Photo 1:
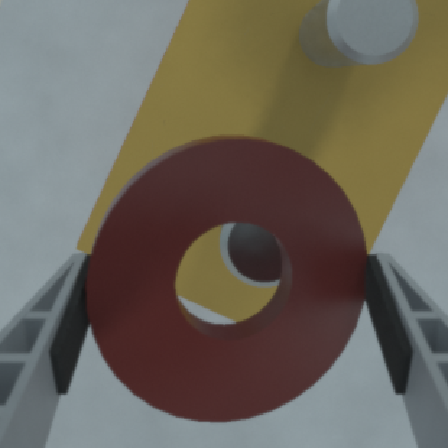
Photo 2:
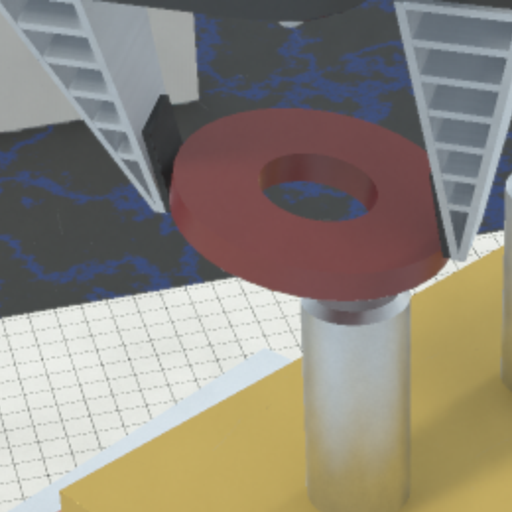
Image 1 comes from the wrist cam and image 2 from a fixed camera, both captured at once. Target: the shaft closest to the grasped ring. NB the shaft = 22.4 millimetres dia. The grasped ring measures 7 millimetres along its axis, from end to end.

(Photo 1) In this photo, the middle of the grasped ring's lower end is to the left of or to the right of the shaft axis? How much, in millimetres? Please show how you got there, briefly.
Leading end at (228, 269), shaft at (265, 245)
Gap along the axis ≈ 15.2 mm
Pushed straight on, it lands at (228, 245)
Its miss has a component of 35.9 px left
Scale that way ≈ 4.09 px/mm
Offset = 35.9 / 4.09 = 8.8 mm
So: Left, 8.8 mm

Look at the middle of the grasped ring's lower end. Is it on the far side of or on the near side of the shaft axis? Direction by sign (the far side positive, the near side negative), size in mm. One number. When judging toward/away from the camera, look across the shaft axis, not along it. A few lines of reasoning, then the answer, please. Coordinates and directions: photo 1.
Photo 1: leading end at (228, 269), shaft at (265, 245)
Photo 2: leading end at (312, 215), shaft at (355, 287)
Let g be the gap along the axis, d the offset away from photo 1's camera, and s the offset to the right in photo 1
s ≈ -8.8 mm
In photo 1 it looks 3.2 mm out along the axis: 0.33 g + 0.94 d + 0.1 s = 3.2
In photo 2 it looks 14.6 mm out along the axis: 0.85 g - 0.51 d - 0.14 s = 14.6
Solving: g = 15.1 mm, d = -1.0 mm
So: -1.0
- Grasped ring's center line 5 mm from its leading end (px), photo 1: (233, 278)
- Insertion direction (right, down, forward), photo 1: [0.00, -0.05, 1.00]
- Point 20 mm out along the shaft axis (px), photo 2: (353, 200)
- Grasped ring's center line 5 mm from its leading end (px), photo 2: (316, 194)
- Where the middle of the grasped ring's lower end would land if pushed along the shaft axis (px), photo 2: (314, 279)
